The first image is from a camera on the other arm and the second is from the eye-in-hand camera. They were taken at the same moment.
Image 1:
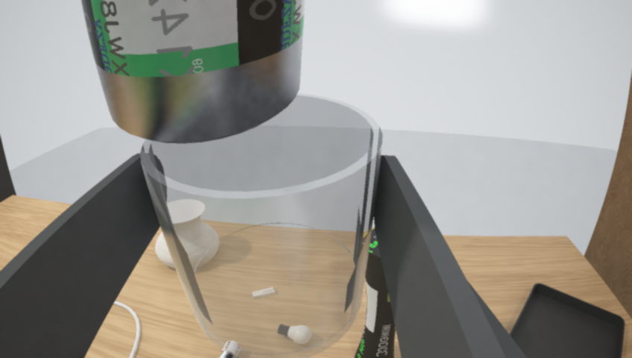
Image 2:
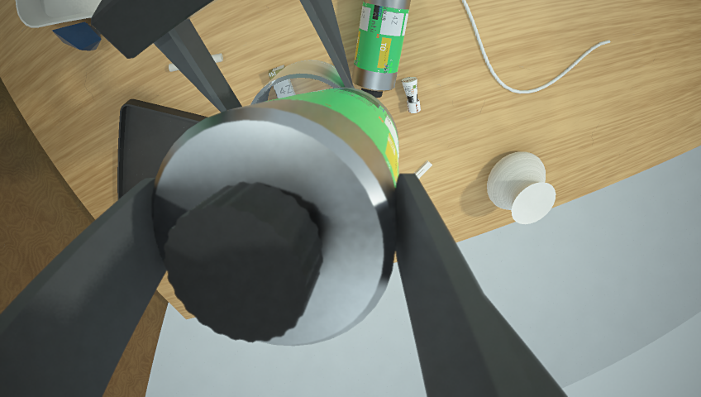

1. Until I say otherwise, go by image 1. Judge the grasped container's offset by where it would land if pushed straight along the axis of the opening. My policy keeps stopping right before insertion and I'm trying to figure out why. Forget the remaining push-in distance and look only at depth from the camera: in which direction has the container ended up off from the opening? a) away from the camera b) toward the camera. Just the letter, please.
a
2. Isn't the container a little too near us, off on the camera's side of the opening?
No
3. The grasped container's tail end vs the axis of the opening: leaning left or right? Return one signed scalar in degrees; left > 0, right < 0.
-0.6
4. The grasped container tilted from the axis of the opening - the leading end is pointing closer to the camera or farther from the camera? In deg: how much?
12.8° farther
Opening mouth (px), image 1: (260, 128)
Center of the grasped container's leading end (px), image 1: (203, 88)
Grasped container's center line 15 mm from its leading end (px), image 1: (197, 35)
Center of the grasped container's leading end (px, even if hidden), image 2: (344, 141)
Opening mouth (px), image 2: (301, 130)
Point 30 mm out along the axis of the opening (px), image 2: (294, 153)
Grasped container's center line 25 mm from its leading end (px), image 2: (334, 152)
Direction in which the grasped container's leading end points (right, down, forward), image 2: [0.13, -0.32, 0.94]
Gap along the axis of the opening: 6.6 mm
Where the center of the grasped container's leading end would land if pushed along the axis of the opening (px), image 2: (343, 136)
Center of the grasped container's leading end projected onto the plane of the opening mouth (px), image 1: (206, 112)
